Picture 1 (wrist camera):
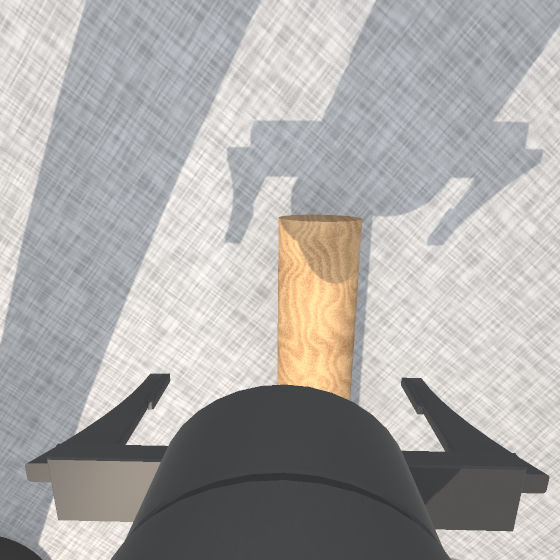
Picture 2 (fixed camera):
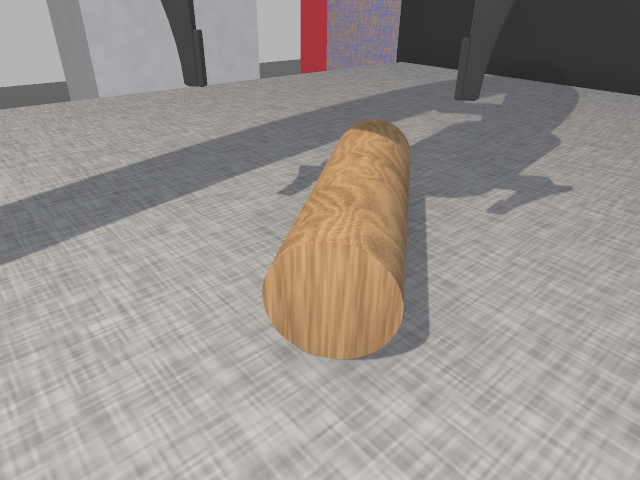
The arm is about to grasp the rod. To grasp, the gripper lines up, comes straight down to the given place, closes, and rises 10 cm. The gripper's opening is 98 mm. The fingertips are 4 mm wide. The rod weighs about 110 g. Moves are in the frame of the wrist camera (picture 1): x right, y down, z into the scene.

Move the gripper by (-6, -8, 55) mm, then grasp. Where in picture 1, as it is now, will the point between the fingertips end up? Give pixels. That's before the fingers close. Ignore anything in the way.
(272, 339)

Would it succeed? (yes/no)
yes

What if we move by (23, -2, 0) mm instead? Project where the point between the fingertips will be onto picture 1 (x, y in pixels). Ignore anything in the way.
(338, 374)

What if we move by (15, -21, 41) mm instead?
(312, 319)
